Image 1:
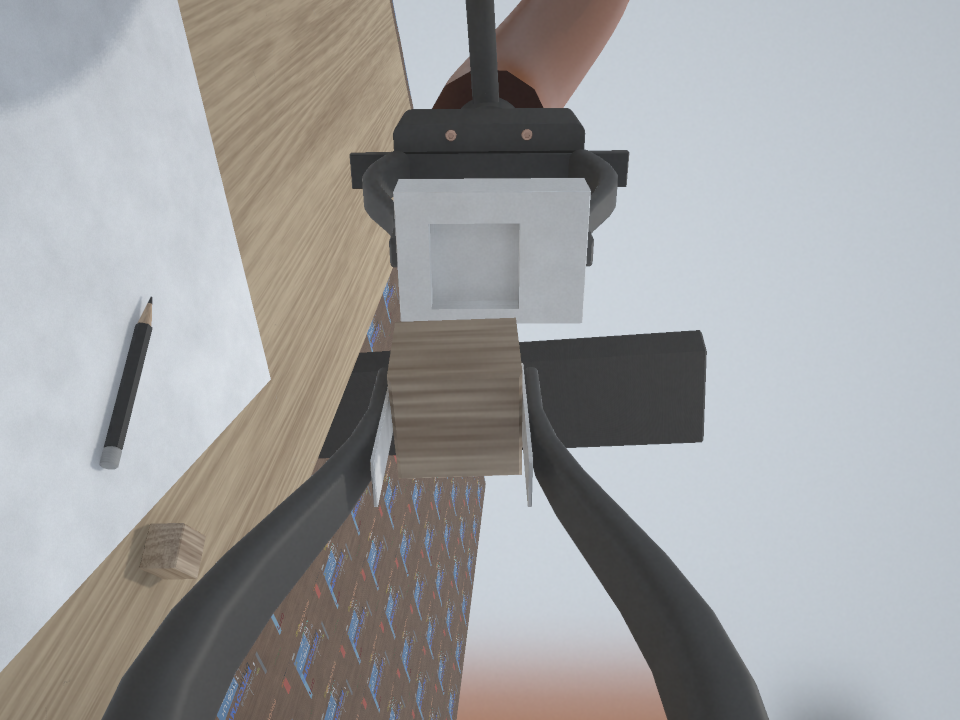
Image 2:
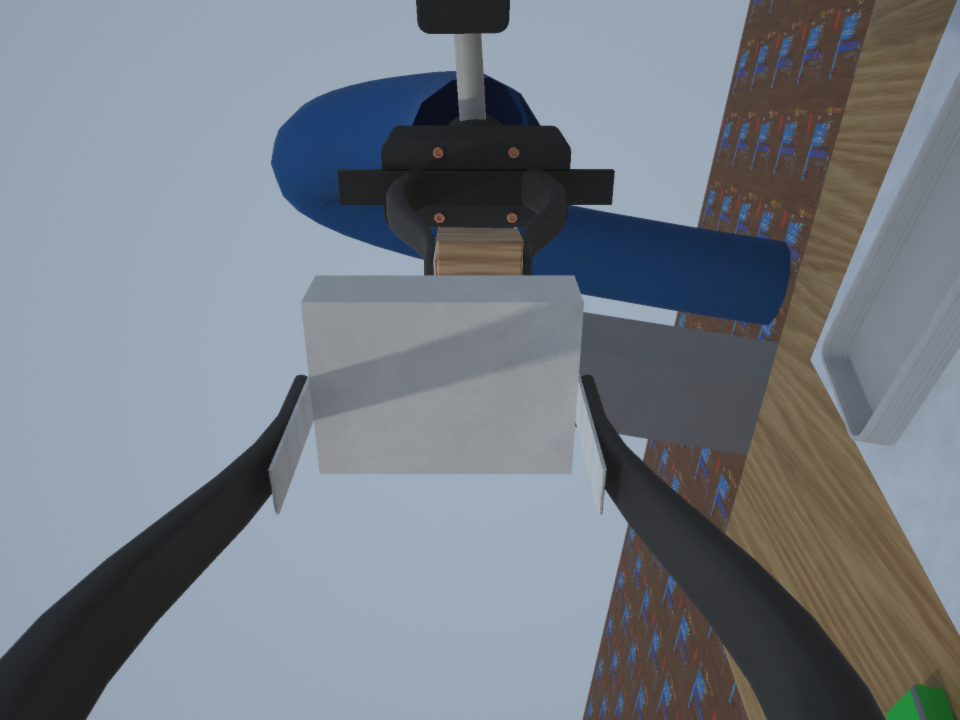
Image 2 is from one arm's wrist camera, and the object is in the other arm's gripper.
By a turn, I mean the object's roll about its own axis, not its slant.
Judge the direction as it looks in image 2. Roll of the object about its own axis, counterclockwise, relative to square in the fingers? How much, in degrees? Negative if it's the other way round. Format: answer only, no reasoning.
-1
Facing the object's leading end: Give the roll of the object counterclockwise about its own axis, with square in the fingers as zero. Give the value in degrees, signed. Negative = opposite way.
-1
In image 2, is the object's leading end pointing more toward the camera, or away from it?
Toward
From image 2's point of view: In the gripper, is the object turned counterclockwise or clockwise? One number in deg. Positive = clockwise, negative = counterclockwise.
1
